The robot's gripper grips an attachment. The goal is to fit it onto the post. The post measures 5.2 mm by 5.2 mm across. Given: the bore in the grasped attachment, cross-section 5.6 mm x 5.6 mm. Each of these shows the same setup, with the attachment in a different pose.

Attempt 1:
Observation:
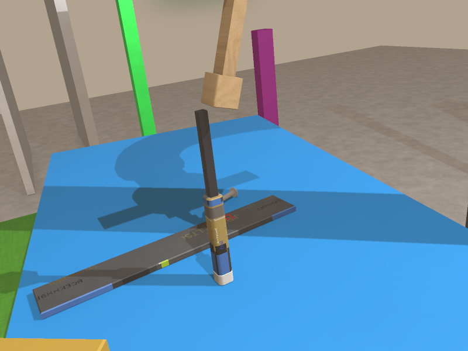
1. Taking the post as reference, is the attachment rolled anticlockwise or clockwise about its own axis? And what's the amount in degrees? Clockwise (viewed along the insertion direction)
0.0°
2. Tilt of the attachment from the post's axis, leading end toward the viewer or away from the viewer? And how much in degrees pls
6.1° toward
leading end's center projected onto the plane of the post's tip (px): (219, 110)
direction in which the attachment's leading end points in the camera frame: [-0.17, 0.95, 0.25]
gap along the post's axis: 2 mm

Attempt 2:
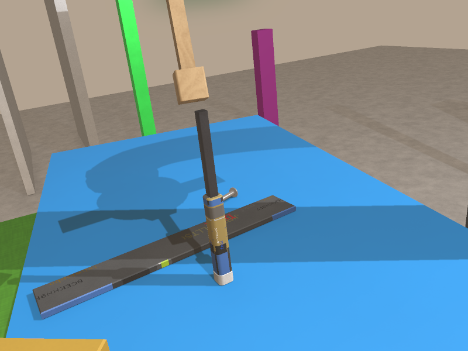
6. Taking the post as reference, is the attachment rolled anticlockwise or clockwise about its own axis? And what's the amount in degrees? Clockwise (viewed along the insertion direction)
15.0° clockwise
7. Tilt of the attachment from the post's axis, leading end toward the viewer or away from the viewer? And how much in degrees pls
16.3° toward
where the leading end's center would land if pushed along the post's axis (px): (194, 112)
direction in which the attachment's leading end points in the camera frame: [0.17, 0.98, 0.10]
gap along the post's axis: 6 mm

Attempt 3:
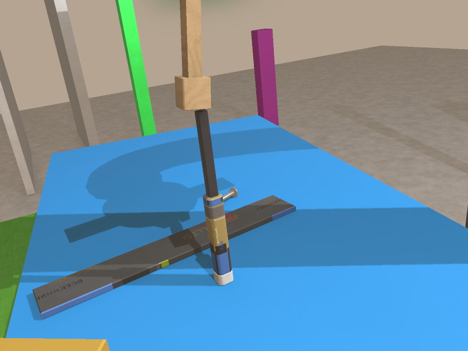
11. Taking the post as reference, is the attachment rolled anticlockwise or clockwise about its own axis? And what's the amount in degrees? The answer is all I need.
6.5° clockwise
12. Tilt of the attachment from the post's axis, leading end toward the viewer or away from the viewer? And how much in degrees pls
3.0° toward
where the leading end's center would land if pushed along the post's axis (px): (193, 112)
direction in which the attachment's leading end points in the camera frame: [0.00, 0.95, 0.32]
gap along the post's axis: 3 mm
